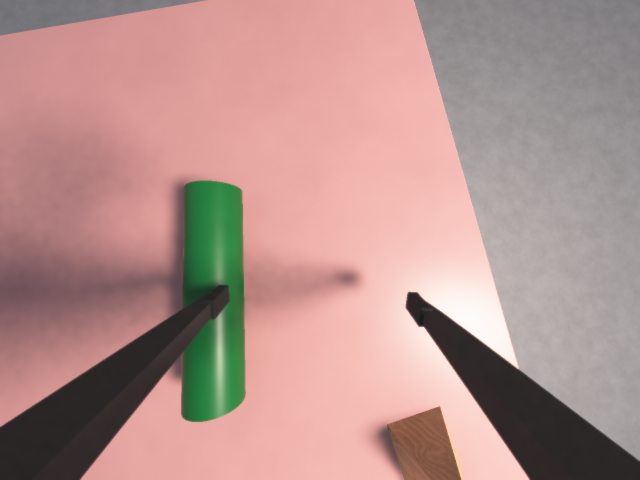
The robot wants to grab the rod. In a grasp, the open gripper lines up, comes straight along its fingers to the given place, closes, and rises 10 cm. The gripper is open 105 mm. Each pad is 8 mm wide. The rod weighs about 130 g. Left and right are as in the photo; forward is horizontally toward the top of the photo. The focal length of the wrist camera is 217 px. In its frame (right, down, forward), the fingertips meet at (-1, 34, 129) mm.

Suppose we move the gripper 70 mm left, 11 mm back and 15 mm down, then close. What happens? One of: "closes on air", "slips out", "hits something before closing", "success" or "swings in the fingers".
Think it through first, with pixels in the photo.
Open fingertips: (131, 307) and (290, 313)
Their height above the table: 21 mm
Way in: clear.
The fingers overlap it by 19 mm from their tips.
Width at the pads: 36 mm
Once gripped, the pads press on it about 10° from head-on.
Weight: about 130 g
Center of mass: (215, 290)
The pads can hold that.
Answer: success

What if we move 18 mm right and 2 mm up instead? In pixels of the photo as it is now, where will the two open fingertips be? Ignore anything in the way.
(258, 293) and (437, 300)

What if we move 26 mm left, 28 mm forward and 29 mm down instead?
(211, 249) and (353, 254)

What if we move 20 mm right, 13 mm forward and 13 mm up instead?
(258, 272) and (452, 279)
